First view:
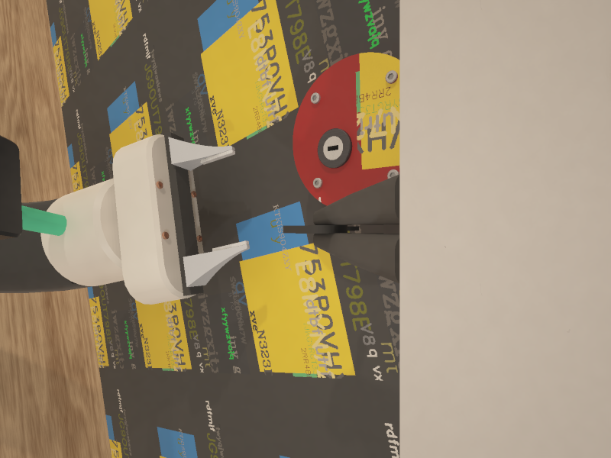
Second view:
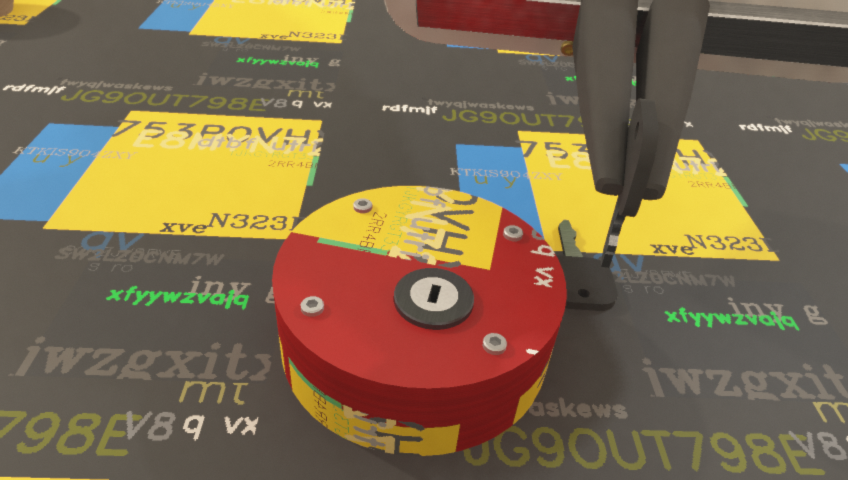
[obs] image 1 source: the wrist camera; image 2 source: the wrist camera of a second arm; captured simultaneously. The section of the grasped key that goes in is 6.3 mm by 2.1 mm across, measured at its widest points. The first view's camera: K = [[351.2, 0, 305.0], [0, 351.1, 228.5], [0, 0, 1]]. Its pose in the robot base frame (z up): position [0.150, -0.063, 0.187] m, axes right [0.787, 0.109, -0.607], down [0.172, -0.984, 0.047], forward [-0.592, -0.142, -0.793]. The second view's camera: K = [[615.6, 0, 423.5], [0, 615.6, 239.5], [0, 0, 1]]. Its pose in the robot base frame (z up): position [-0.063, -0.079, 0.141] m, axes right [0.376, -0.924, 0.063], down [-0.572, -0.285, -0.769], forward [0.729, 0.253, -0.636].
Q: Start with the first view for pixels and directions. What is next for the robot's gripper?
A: Shift the grasped key 39 mm toward the top of the picture and 22 mm away from the viewer. Then push it straight in.

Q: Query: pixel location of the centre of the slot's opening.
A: (333, 148)

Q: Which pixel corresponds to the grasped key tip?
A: (356, 228)

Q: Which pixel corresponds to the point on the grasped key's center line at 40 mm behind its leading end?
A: (304, 229)

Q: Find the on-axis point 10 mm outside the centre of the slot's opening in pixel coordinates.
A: (322, 145)

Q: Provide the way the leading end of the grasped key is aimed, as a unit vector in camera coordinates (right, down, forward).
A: [0.63, -0.01, 0.78]

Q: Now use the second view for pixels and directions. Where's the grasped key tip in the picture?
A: (605, 264)

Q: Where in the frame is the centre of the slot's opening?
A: (434, 293)

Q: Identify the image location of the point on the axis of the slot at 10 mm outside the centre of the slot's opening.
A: (437, 264)

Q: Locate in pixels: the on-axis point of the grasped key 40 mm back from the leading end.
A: (644, 130)

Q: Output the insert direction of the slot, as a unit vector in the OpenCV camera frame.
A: [-0.06, 0.77, 0.64]

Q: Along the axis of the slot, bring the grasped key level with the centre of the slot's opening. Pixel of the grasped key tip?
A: (599, 282)

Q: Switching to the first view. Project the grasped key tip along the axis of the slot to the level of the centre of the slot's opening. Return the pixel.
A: (362, 227)
